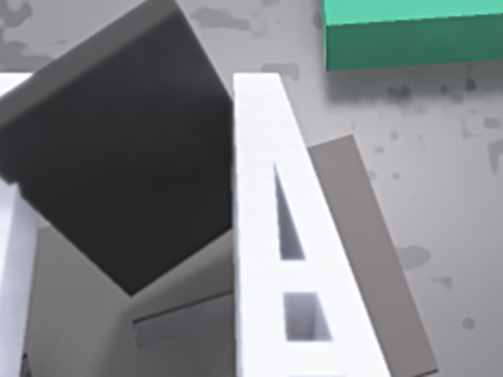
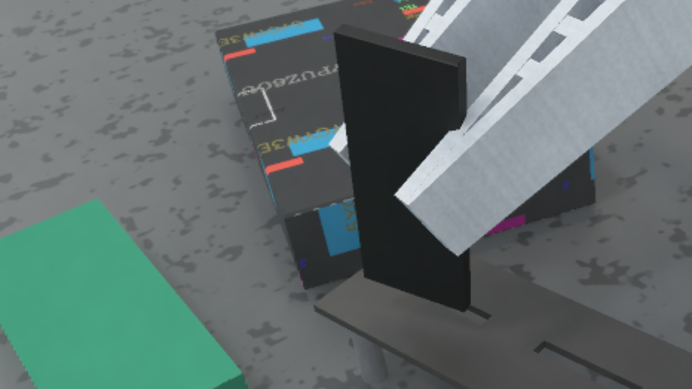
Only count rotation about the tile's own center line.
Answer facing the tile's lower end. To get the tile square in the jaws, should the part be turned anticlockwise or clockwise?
Anticlockwise

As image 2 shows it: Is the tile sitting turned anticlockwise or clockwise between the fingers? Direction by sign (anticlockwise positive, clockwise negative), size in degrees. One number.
31.1

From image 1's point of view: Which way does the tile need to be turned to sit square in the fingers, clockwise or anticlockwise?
Clockwise

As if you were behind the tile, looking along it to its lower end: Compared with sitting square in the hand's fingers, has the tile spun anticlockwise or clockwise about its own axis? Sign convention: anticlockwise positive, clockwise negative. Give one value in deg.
31.1
